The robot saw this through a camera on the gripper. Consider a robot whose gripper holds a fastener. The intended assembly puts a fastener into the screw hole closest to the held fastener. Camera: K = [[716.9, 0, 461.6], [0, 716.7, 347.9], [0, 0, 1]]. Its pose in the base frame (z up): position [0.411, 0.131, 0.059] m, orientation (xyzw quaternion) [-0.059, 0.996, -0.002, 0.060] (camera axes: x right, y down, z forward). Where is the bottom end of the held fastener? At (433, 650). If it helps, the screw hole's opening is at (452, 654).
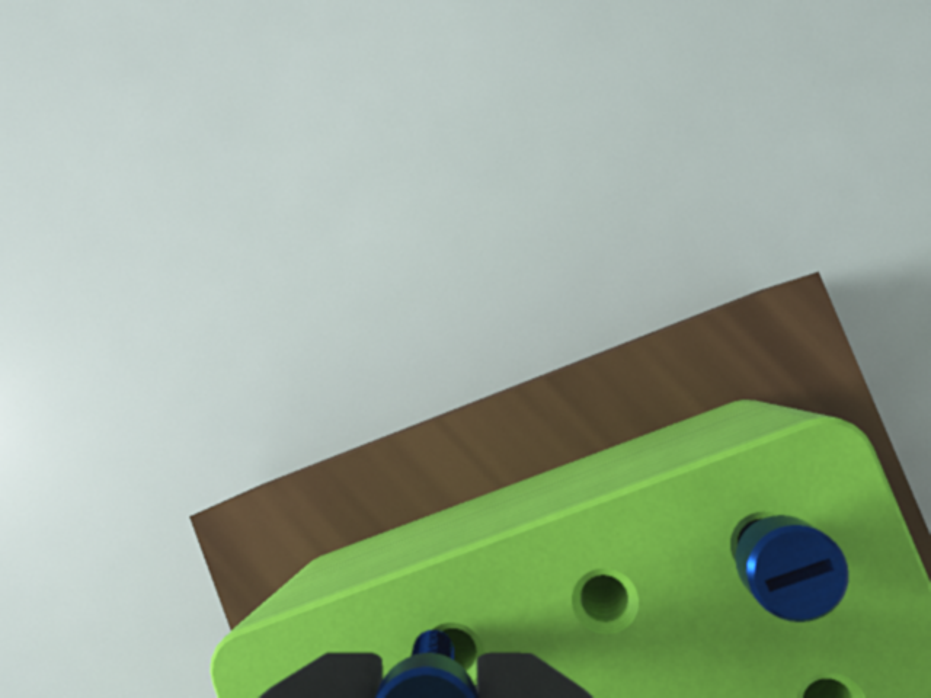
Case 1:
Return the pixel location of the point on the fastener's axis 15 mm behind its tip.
(429, 682)
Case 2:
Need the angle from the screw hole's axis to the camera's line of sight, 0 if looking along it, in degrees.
23.7°
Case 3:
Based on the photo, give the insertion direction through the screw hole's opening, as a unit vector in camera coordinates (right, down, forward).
[0.12, 0.01, 0.99]
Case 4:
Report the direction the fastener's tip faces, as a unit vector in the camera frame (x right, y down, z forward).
[-0.01, 0.16, 0.99]
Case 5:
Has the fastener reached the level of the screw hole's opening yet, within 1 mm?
yes
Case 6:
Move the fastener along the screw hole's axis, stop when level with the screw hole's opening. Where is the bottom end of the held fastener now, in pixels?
(434, 648)
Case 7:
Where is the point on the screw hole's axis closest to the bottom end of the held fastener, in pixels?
(452, 656)
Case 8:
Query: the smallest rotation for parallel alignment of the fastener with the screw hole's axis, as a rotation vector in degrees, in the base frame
[-9, 6, 0]
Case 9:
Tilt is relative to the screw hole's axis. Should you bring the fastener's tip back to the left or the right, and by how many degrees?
The right, 4.3°
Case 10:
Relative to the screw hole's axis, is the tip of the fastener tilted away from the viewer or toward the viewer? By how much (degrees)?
away, 10.5°
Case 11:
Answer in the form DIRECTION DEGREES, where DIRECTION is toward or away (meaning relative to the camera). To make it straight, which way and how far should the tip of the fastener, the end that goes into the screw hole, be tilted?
toward 10.5
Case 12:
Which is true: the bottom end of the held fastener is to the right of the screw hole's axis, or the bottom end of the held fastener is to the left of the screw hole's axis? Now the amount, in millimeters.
left, 2.8 mm
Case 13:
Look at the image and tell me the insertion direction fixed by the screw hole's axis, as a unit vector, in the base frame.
[0.00, 0.00, -1.00]
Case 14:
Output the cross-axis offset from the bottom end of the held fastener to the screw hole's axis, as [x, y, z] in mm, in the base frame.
[-2.7, 0.4, 0.0]
